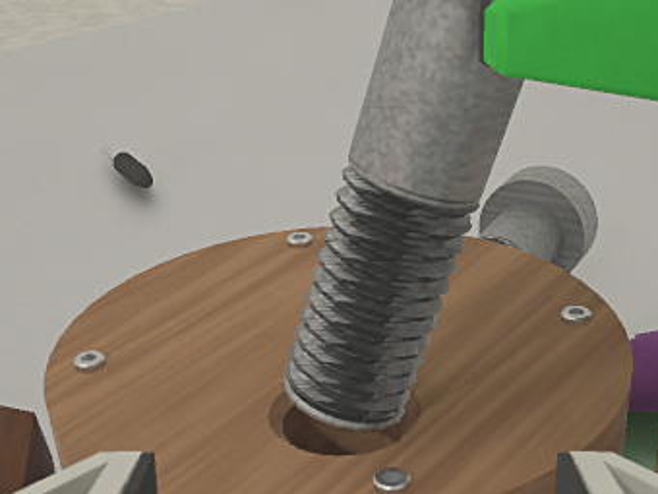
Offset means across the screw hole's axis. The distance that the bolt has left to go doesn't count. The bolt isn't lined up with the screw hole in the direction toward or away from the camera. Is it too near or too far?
Too near
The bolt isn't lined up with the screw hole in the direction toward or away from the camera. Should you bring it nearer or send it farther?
Farther
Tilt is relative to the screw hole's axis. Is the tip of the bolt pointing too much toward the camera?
Yes
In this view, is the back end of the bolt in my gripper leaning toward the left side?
No
